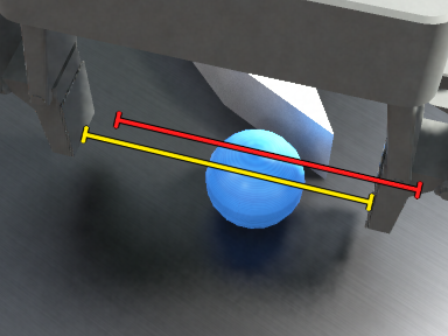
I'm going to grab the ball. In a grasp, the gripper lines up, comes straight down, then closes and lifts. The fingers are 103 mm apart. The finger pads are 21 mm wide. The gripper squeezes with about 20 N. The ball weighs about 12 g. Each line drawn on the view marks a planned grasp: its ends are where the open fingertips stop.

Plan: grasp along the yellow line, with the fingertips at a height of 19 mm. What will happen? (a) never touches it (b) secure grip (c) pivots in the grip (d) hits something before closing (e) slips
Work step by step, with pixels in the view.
Open fingertips: [84, 134] and [370, 202]
Way in: clear.
The fingers overlap it by 15 mm from their tips.
Width at the pads: 33 mm
Once gripped, the pads press on it about 10° from head-on.
Weight: about 12 g
Center of mass: [255, 178], 0 mm horizontally from the middle of where it's gripped
The pads can hold that.
Answer: b
